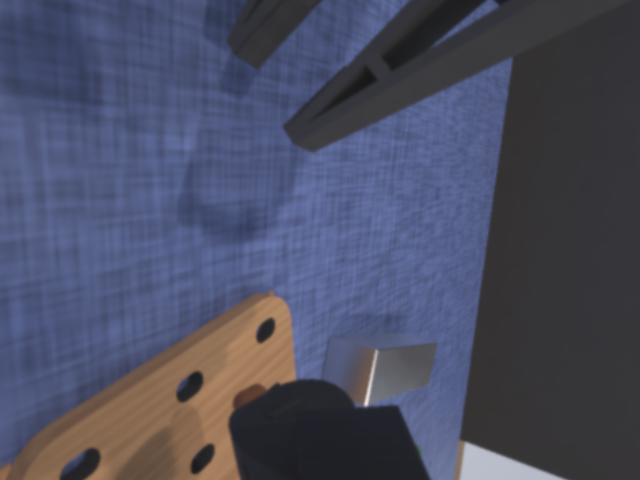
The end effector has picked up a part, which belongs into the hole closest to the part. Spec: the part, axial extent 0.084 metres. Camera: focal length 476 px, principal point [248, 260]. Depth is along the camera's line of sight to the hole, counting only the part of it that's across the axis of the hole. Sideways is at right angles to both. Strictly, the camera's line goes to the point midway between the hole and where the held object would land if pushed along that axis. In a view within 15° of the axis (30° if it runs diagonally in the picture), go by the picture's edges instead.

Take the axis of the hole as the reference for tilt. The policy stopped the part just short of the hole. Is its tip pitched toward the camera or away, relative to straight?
Its tip is pitched away from the camera.

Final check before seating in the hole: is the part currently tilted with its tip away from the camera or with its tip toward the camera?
It is tilted with its tip 14° away from the camera.

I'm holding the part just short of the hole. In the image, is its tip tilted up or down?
Up

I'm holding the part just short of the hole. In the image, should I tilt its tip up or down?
Down

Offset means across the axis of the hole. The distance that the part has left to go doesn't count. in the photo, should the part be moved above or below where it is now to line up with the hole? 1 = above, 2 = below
2

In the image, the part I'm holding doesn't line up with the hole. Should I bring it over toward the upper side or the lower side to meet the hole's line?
lower

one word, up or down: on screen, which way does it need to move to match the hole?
down

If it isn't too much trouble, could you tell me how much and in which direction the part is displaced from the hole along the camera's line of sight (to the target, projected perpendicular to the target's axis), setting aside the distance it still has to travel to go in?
6.7 mm toward the camera

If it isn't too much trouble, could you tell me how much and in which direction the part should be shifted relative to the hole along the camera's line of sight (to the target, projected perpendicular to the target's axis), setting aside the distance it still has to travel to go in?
6.7 mm away from the camera

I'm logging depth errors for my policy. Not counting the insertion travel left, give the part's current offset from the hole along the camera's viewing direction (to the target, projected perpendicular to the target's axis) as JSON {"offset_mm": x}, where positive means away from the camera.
{"offset_mm": -6.7}
